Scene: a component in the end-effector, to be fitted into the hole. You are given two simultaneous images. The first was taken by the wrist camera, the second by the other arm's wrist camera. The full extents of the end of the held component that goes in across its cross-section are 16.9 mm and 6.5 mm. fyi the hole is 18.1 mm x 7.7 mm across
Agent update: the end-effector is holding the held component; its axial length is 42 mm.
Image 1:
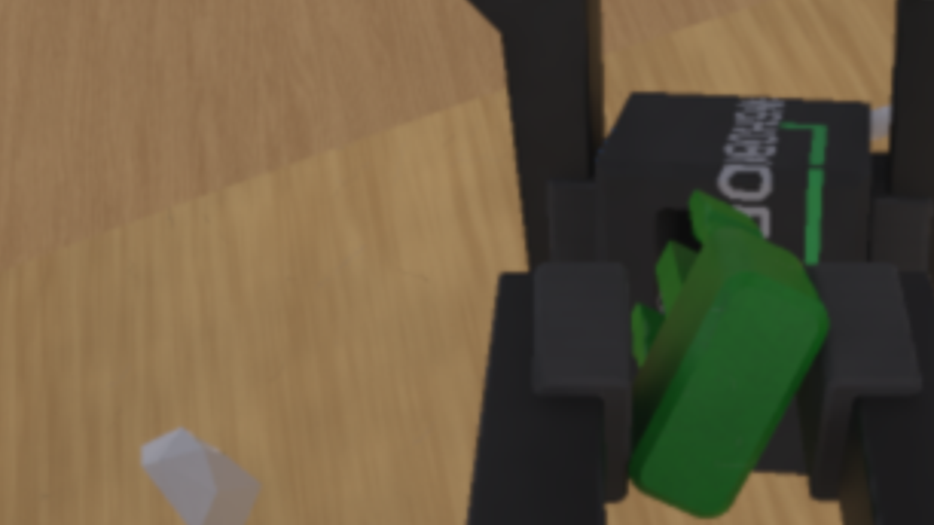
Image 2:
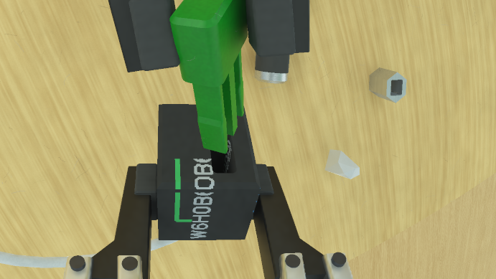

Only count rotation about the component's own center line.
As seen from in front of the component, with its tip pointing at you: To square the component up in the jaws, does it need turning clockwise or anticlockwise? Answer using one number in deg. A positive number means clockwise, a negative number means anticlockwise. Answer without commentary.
26
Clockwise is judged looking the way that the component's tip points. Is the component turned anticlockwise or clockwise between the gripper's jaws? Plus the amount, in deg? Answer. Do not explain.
26° clockwise
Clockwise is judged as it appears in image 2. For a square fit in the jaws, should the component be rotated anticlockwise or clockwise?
Anticlockwise
